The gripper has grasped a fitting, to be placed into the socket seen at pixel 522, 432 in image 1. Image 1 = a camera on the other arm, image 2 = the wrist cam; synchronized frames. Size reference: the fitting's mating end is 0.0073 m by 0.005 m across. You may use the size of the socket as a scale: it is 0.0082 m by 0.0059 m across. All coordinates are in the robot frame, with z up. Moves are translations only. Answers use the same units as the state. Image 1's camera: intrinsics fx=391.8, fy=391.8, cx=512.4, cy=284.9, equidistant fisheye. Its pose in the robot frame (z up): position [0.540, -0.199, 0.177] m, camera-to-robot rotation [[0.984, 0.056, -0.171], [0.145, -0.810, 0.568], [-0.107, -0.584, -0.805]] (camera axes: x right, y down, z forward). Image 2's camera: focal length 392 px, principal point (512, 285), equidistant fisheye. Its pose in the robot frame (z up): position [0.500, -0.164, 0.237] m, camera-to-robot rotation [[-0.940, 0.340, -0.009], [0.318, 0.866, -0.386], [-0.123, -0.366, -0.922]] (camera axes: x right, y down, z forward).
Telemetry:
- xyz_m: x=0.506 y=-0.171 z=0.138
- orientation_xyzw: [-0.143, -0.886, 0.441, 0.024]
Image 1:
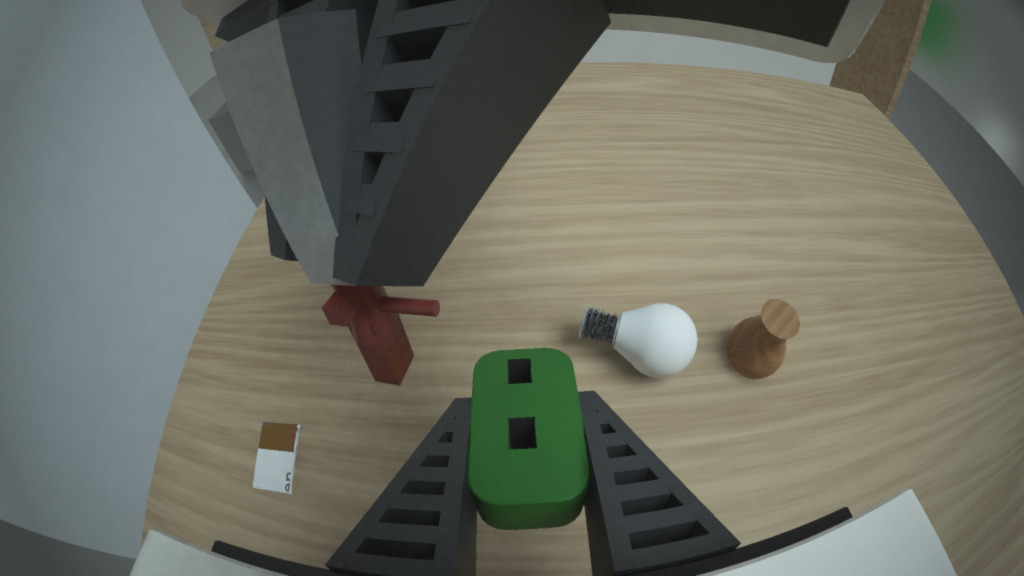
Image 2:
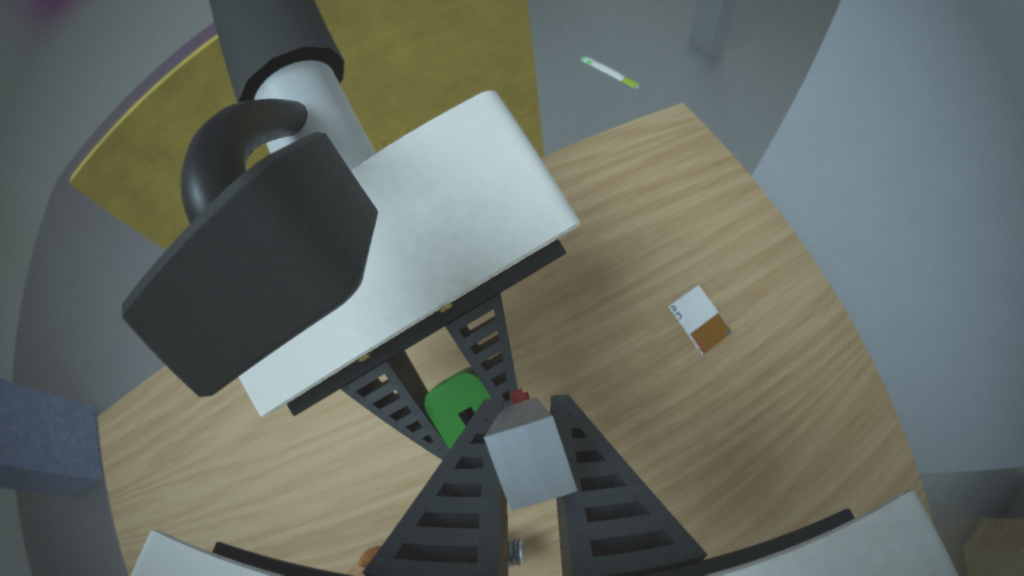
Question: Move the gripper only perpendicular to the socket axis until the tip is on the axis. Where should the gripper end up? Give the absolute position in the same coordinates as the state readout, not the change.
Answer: x=0.528 y=-0.168 z=0.137
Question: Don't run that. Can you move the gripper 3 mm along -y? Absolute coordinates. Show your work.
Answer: Now at x=0.506 y=-0.171 z=0.138
Move by x=0.000 y=-0.003 z=0.000
x: 0.506 + 0.000 = 0.506
y: -0.171 - 0.003 = -0.174
z: 0.138 + 0.000 = 0.138
=> x=0.506 y=-0.174 z=0.138
